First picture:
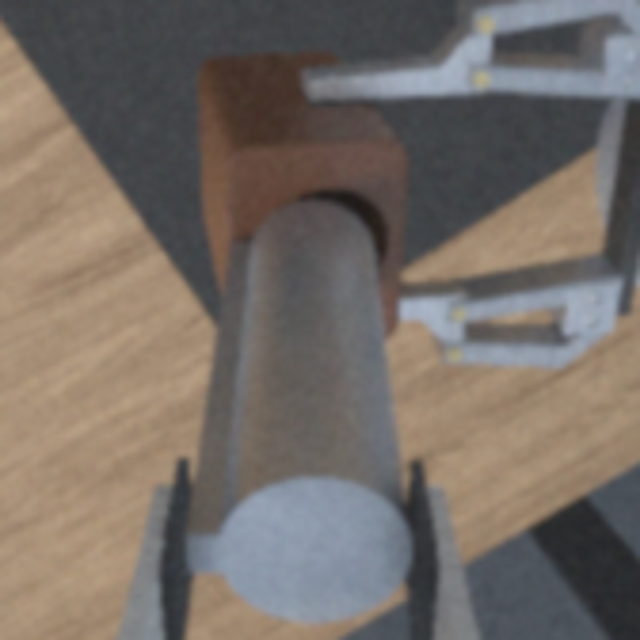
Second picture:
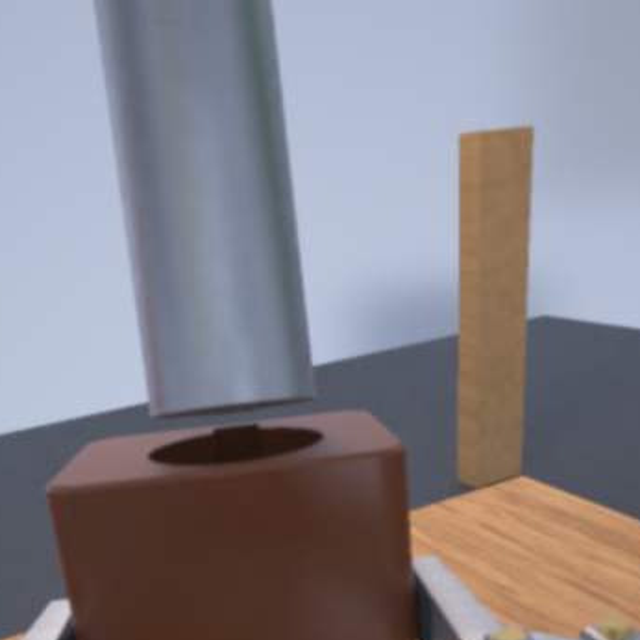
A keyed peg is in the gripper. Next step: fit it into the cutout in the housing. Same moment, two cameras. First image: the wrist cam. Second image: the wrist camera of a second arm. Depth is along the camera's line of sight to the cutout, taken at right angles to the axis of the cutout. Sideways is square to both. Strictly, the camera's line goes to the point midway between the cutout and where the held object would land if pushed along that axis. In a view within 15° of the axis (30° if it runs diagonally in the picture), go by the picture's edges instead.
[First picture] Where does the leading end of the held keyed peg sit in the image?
[312, 256]
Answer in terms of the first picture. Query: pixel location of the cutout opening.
[327, 246]
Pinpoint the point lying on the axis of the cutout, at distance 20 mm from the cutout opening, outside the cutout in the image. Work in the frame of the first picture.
[344, 282]
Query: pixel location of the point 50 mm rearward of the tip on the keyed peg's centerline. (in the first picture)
[313, 367]
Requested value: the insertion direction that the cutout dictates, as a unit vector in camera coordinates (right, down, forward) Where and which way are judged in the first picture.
[-0.19, -0.45, 0.87]
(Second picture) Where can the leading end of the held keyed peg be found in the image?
[233, 408]
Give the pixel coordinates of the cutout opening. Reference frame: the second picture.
[235, 444]
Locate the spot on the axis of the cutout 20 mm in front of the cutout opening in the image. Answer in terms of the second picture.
[222, 334]
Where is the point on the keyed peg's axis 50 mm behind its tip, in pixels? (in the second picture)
[199, 132]
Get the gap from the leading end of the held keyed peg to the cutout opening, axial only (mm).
6 mm
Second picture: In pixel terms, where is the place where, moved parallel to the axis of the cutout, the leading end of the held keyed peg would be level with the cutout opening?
[237, 439]
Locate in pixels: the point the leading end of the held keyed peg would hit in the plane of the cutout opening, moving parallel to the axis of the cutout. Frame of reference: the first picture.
[307, 246]
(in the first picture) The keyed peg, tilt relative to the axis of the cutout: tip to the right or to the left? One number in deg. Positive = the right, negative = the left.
10
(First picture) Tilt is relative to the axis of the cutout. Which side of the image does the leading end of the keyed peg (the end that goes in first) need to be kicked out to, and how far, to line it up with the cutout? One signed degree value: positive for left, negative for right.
10°
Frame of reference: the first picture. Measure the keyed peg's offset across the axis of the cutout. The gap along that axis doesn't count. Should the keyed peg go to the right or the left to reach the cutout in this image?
The right
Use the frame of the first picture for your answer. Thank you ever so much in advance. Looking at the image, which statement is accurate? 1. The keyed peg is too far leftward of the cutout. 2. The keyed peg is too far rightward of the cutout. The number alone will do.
1
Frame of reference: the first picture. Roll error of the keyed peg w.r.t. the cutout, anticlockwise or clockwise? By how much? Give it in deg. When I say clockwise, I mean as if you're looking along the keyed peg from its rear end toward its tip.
anticlockwise, 1°
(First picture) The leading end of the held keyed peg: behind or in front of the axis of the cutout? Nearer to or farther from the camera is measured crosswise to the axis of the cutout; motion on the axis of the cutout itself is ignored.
in front
